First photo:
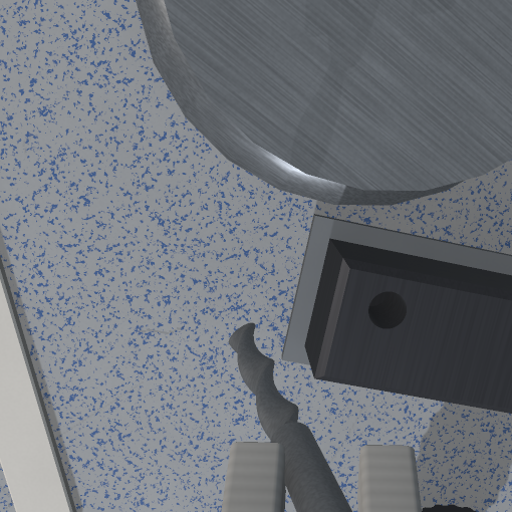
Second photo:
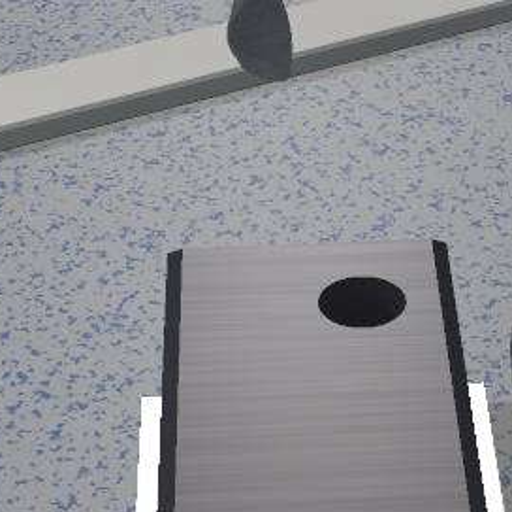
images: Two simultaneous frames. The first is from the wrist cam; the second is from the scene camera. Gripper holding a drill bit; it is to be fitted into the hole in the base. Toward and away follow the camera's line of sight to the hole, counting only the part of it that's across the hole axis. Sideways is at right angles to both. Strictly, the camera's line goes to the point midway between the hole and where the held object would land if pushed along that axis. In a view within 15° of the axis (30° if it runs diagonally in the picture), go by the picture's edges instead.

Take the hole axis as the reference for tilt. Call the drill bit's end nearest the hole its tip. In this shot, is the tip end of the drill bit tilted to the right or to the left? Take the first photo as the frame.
It's tilted to the left.
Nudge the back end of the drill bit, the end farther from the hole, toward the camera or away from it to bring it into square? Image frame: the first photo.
Toward the camera
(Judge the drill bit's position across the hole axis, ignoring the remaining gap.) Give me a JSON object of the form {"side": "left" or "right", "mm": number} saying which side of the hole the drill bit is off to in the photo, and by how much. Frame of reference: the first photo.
{"side": "left", "mm": 34.6}
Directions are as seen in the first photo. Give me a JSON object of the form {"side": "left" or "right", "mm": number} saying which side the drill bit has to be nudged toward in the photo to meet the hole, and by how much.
{"side": "right", "mm": 34.6}
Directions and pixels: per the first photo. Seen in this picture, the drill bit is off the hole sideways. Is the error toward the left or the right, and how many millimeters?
Toward the left, 34.6 mm
